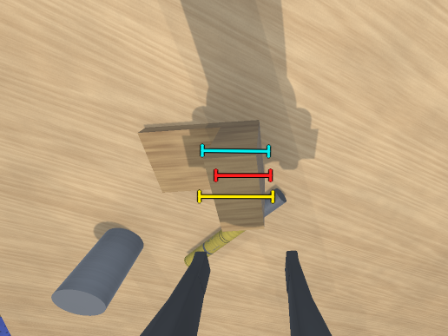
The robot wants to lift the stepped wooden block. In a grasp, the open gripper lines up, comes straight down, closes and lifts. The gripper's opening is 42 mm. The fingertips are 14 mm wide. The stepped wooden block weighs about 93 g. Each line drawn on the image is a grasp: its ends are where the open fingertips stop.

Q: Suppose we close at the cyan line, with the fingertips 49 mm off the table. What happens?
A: It's held firmly, and lifts cleanly.
